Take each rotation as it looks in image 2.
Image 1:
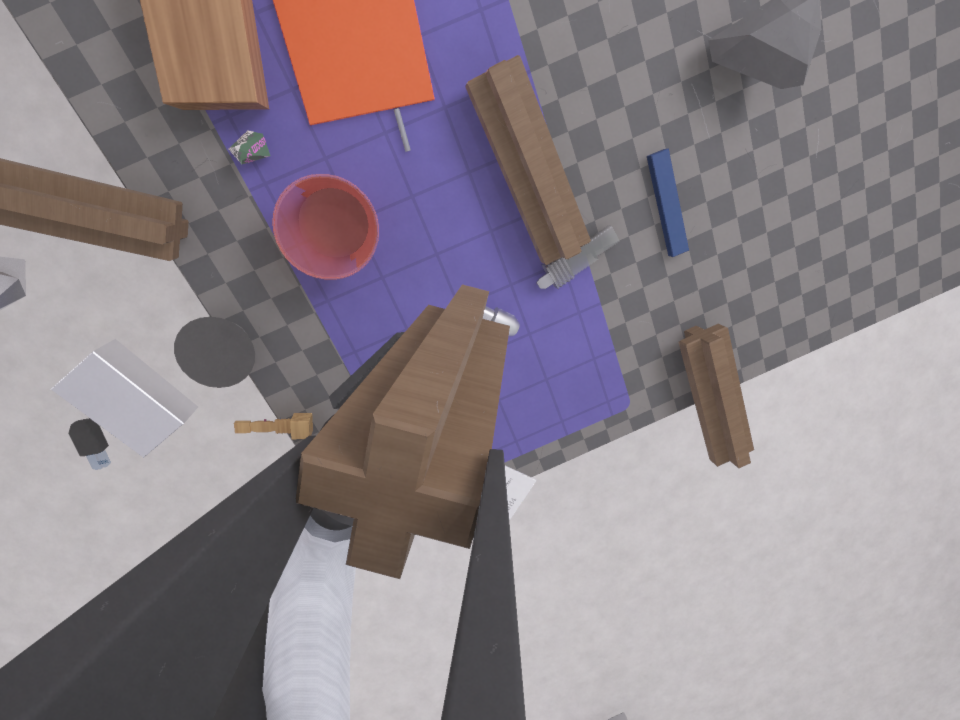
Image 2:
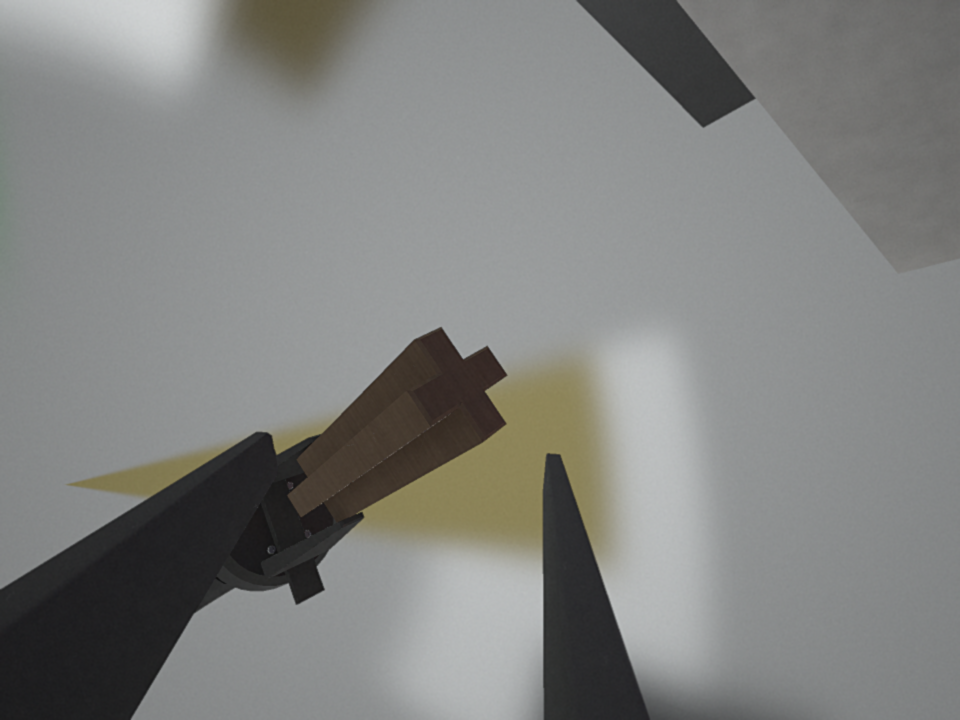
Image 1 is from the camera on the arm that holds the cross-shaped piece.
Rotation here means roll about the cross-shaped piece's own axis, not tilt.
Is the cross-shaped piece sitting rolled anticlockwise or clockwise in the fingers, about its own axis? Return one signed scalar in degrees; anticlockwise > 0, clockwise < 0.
12
